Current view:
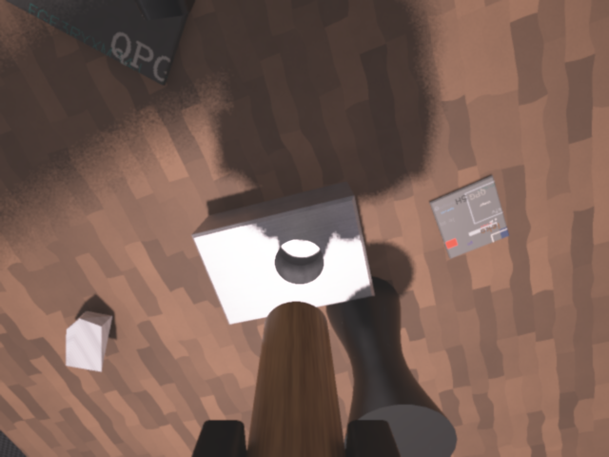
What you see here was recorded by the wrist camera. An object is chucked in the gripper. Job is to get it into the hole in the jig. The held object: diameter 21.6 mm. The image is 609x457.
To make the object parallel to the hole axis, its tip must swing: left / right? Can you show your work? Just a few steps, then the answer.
Tip at (296, 327)
30 mm back along its center line: (296, 410)
If it were straight, that would be at (291, 408)
The difference has a component of 4.2 px right
At about 4.02 px/mm, that's 4.2 / 4.02 = 1.0 mm
Its rear end leans asin(1.0 / 30) = 2° that way, so its tip points left
Final answer: Right

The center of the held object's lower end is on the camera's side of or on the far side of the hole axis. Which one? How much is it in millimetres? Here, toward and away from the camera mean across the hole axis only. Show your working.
Tip at (296, 327), hole at (299, 263)
Gap along the axis ≈ 38.0 mm
Pushed straight in, it lands at (298, 270)
Its miss has a component of 7.7 px away from the camera
Scale that way ≈ 1.96 px/mm
Offset = 7.7 / 1.96 = 3.9 mm
Final answer: Far side, 3.9 mm

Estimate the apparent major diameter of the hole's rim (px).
51 px

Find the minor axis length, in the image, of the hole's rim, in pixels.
45 px

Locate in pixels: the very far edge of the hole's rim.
(298, 284)

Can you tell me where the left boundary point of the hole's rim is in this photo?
(273, 261)

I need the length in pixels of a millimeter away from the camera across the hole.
2.0

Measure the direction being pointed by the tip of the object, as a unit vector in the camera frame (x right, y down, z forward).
[0.00, -0.39, 0.92]
